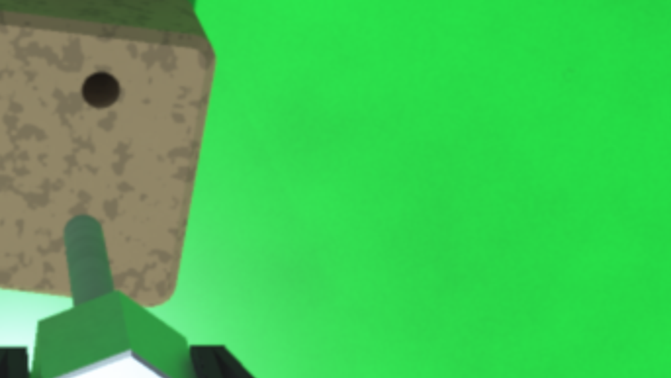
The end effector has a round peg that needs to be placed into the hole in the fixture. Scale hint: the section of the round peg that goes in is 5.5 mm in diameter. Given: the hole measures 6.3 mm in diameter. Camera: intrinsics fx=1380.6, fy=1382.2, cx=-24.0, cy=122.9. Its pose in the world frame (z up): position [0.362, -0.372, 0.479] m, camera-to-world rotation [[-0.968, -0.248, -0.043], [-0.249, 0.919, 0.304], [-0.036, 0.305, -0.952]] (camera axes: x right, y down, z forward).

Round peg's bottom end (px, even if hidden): [82, 231]
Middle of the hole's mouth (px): [100, 90]
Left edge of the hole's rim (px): [81, 92]
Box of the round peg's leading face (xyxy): [66, 216, 99, 247]
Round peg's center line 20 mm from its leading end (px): [92, 291]
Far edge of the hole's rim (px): [103, 108]
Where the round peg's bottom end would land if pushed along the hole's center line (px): [75, 151]

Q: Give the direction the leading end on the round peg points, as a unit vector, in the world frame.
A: [0.03, 0.01, -1.00]

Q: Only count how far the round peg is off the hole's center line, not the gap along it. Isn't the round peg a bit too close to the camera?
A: No

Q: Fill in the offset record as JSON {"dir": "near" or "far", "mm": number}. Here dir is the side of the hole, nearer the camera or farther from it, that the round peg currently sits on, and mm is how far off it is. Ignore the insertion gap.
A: {"dir": "far", "mm": 9.9}

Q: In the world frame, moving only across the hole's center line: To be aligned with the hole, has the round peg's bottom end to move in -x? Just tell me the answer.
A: Yes

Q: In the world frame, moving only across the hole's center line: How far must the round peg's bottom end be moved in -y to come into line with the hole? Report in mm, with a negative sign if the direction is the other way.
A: 11.2

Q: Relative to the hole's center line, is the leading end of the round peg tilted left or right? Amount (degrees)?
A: 1.5° left

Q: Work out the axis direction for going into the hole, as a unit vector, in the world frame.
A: [0.00, 0.00, -1.00]
